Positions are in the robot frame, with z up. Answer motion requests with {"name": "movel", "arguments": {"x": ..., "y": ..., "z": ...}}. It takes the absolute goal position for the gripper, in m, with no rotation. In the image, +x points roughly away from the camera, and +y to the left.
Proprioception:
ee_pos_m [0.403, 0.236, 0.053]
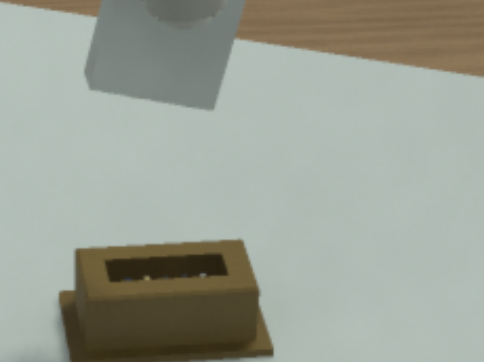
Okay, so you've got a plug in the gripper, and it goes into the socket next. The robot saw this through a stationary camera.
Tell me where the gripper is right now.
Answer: [0.403, 0.236, 0.053]

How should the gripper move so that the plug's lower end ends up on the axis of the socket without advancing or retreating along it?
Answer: {"name": "movel", "arguments": {"x": 0.409, "y": 0.233, "z": 0.053}}
